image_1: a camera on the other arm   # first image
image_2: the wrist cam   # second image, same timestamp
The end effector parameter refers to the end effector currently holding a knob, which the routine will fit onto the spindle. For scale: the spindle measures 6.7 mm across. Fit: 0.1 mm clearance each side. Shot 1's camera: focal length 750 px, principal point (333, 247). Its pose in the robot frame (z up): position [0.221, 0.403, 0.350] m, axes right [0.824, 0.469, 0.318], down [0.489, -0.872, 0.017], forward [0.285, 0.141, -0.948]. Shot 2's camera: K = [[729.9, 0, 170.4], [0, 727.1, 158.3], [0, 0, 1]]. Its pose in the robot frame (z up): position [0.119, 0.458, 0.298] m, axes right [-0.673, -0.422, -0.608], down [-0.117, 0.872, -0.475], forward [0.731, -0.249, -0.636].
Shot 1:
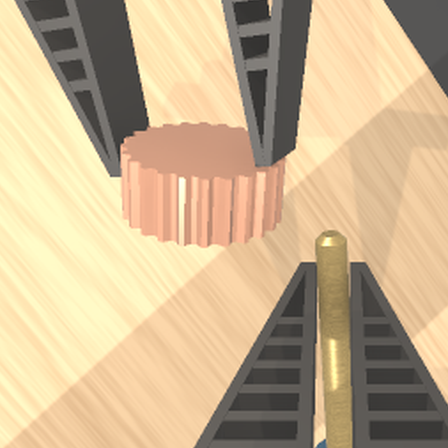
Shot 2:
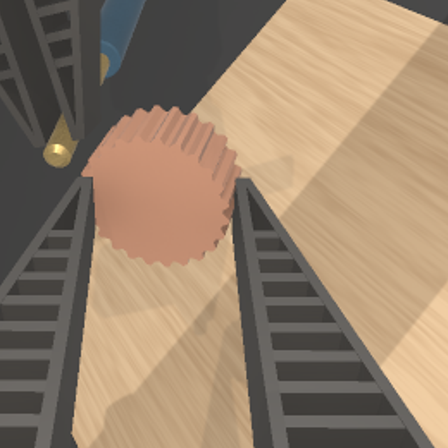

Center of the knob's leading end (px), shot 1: (203, 211)
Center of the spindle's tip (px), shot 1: (330, 233)
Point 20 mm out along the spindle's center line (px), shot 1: (326, 138)
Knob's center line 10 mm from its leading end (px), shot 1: (204, 167)
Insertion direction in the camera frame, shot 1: [0.04, 0.92, 0.39]
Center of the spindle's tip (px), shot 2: (55, 159)
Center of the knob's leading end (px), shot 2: (170, 170)
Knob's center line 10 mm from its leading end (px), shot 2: (158, 194)
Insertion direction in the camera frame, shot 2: [0.11, -0.55, 0.83]
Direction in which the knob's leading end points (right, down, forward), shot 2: [0.27, -0.50, 0.82]
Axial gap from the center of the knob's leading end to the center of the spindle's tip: 3.5 mm
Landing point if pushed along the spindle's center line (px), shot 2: (172, 162)
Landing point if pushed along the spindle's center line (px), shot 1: (205, 226)
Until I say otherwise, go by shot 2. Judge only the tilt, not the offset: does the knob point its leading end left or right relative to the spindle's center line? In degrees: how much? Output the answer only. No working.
Right, 9°
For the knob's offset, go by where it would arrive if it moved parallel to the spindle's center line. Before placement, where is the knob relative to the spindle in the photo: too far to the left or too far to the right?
It's too far to the right.
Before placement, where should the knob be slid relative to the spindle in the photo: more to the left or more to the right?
It should be slid more to the left.
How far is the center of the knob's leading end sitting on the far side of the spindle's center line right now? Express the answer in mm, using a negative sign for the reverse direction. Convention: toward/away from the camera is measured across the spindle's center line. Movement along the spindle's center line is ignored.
-9.3
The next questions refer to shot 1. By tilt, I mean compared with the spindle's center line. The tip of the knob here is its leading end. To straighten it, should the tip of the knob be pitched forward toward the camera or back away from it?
The tip should be pitched forward toward the camera.
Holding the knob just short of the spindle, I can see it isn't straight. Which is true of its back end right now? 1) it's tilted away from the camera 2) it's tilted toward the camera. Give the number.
2
